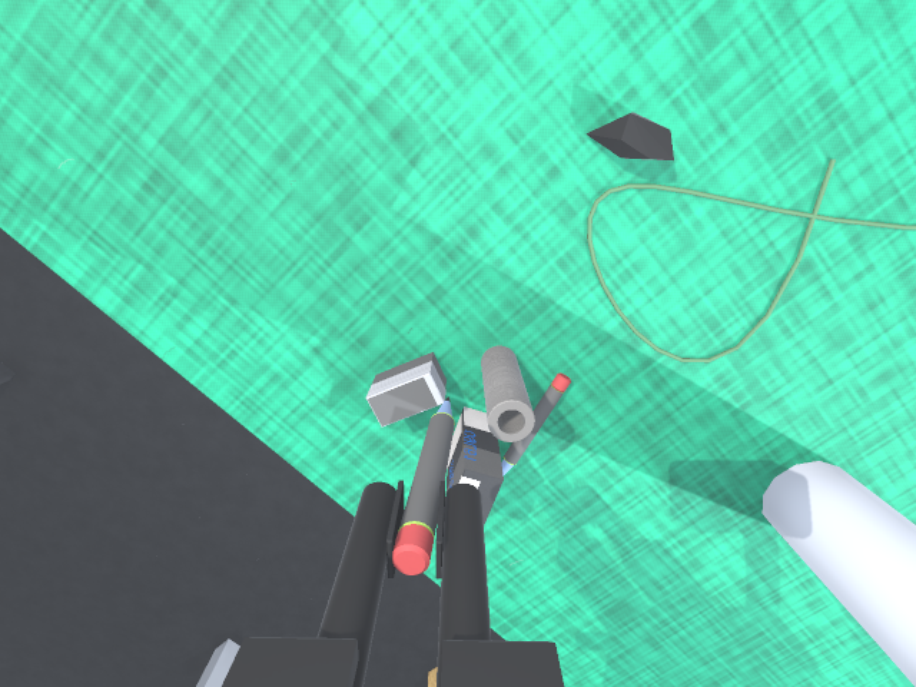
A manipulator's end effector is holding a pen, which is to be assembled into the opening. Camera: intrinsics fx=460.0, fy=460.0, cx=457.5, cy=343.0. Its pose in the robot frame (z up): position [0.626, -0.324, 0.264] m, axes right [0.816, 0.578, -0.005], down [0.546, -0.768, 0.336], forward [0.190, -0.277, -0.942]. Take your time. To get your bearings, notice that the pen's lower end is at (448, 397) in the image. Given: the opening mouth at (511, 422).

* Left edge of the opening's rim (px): (497, 423)
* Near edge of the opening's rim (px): (510, 409)
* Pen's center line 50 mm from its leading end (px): (432, 466)
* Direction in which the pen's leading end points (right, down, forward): [0.08, -0.34, 0.94]
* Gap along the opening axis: 13.2 mm
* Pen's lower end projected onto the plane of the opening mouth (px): (449, 384)
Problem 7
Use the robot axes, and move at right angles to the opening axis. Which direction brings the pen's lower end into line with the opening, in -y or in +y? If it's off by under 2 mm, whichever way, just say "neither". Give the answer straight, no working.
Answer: neither
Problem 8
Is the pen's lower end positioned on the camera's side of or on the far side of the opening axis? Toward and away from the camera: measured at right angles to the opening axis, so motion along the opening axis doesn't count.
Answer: Camera's side
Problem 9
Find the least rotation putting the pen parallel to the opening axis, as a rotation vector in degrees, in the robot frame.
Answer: [-3, 4, 0]
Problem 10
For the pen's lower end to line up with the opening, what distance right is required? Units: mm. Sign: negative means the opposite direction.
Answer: +26.9
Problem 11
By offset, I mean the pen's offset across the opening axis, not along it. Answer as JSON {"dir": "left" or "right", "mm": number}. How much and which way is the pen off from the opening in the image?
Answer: {"dir": "left", "mm": 26.9}
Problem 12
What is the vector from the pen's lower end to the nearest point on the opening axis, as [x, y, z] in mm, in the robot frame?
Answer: [34.6, 1.1, 0.0]
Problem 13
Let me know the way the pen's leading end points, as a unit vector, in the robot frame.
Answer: [0.06, 0.05, -1.00]
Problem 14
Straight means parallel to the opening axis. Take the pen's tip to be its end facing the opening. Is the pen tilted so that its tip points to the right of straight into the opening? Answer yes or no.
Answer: yes
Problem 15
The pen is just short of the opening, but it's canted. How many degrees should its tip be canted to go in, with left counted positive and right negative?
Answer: +4.5°
